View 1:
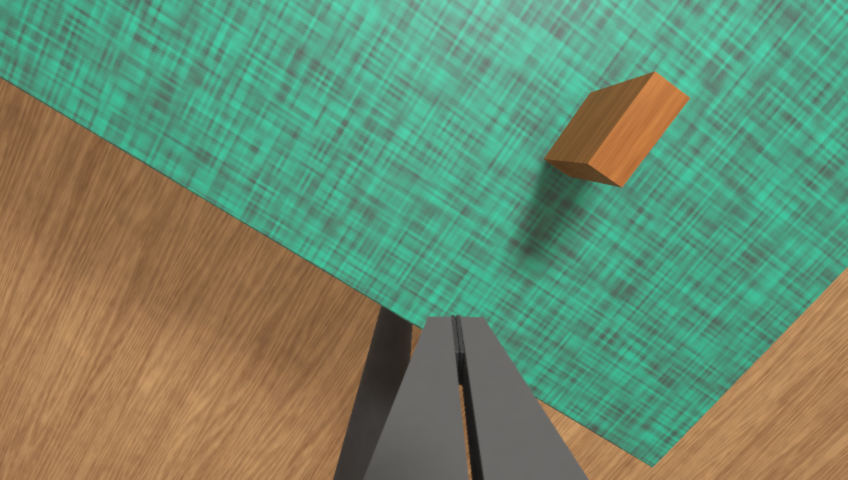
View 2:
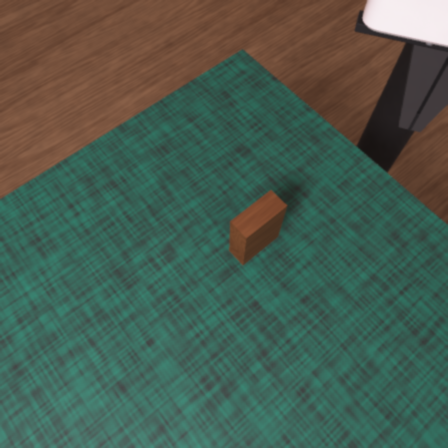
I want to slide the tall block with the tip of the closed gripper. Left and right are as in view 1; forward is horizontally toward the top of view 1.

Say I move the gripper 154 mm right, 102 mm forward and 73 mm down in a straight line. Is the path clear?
Yes
